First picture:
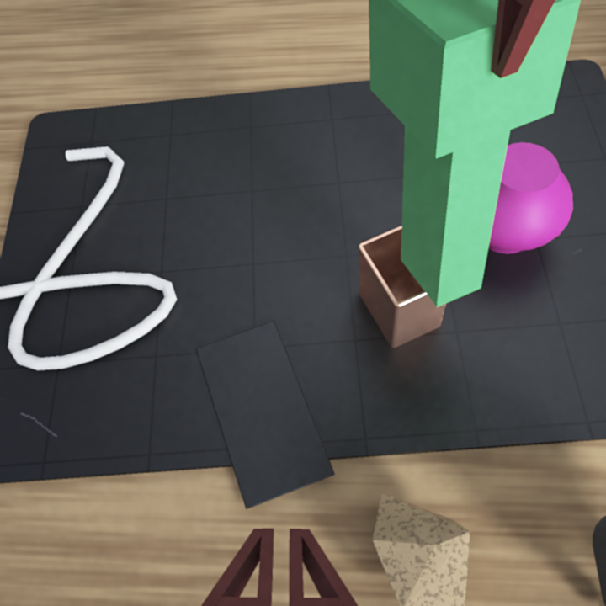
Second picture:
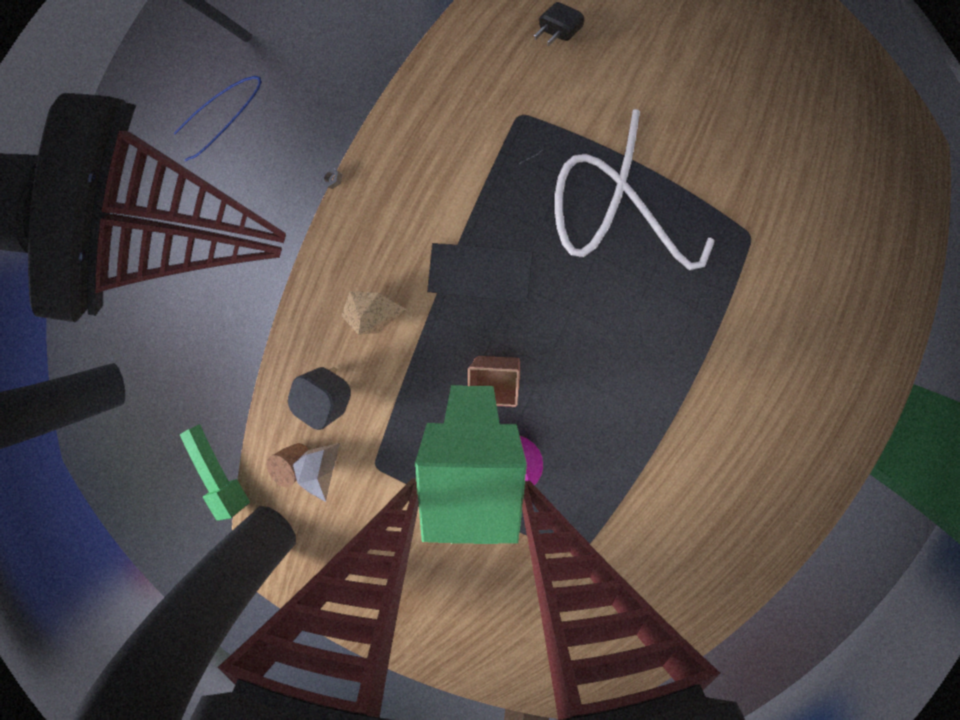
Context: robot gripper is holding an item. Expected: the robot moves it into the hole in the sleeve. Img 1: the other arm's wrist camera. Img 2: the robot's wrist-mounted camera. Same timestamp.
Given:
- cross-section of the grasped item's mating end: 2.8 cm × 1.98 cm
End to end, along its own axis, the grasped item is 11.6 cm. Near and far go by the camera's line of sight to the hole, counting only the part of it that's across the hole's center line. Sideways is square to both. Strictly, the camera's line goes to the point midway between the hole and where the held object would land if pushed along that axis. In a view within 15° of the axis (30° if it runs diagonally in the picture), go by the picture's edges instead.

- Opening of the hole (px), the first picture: (404, 262)
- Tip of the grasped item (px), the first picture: (439, 273)
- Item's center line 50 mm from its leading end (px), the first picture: (449, 179)
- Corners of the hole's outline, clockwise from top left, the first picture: (361, 245), (409, 224), (448, 280), (398, 303)
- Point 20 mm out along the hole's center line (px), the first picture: (407, 234)
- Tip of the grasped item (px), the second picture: (472, 399)
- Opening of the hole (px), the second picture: (492, 387)
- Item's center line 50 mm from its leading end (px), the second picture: (471, 432)
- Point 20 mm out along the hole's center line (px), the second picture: (489, 396)
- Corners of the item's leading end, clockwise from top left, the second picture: (451, 385), (493, 386), (492, 413), (451, 412)
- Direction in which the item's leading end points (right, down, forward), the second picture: [-0.02, -0.25, 0.97]
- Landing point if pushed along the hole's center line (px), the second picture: (472, 398)
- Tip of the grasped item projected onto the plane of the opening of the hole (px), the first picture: (438, 278)

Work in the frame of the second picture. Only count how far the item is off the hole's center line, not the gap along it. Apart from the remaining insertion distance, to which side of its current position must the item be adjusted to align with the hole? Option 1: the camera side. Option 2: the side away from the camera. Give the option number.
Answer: 1

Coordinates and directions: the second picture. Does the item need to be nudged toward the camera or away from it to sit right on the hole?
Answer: Toward it

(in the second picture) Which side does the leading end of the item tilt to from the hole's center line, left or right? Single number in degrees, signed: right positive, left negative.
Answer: -9

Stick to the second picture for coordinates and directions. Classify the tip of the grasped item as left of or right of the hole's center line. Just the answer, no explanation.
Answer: Left

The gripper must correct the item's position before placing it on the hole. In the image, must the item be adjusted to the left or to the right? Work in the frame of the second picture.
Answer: To the right

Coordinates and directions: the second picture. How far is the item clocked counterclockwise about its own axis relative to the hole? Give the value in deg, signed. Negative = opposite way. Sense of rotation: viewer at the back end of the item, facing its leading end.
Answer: 0
